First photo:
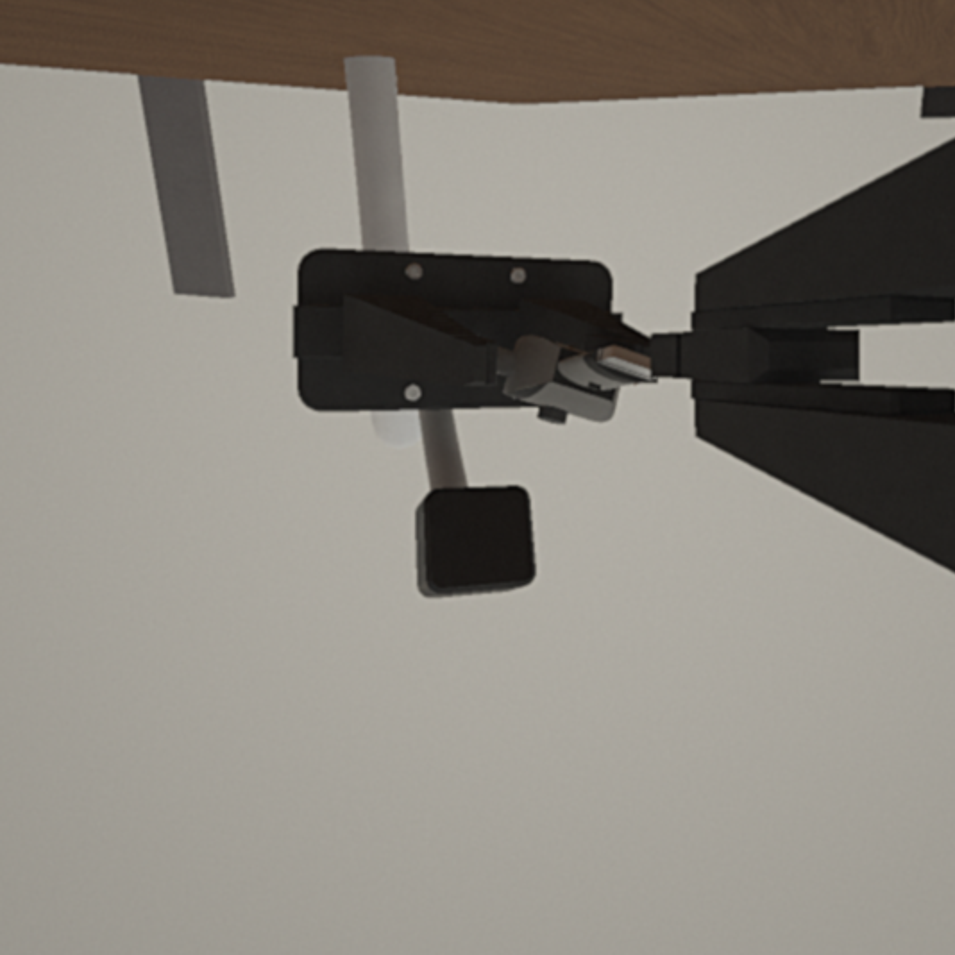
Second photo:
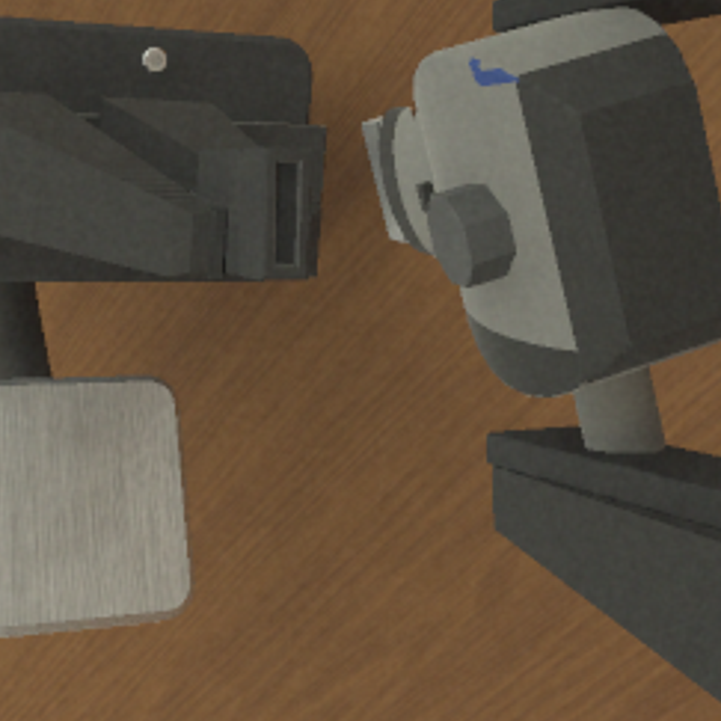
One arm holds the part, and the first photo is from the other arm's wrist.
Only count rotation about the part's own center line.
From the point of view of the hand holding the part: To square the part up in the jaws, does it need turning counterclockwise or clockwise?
clockwise
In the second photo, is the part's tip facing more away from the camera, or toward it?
away
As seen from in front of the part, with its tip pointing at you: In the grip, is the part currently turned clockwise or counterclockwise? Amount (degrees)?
clockwise, 17.0°
